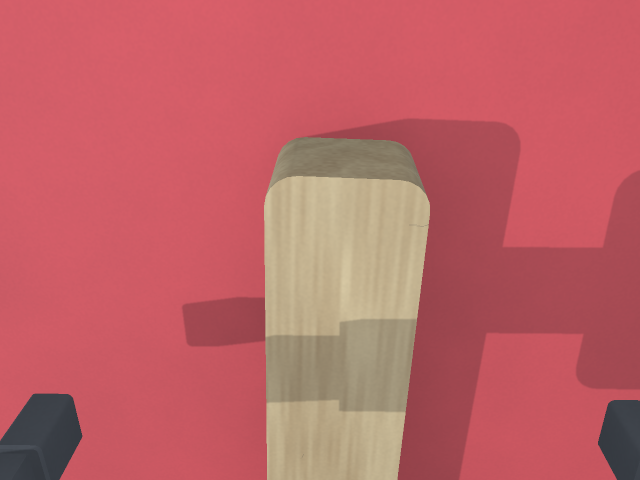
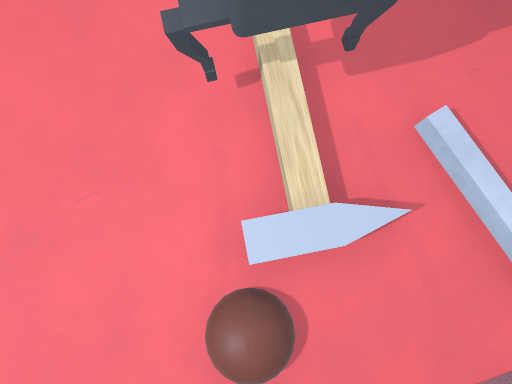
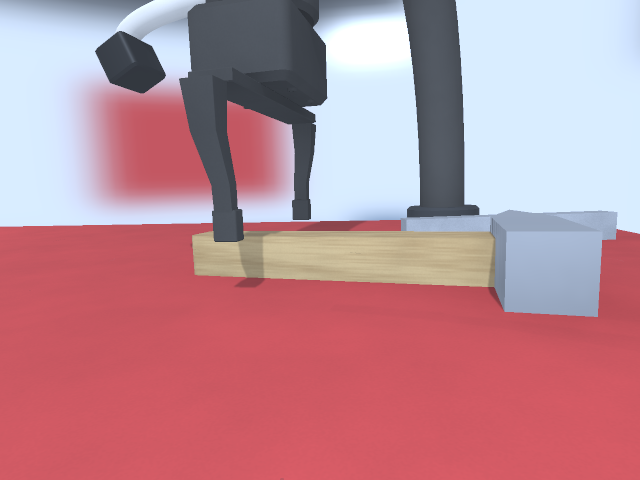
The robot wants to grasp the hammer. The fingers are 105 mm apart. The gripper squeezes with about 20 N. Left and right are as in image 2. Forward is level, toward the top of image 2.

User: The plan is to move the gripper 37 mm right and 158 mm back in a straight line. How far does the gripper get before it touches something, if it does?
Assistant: About 115 mm
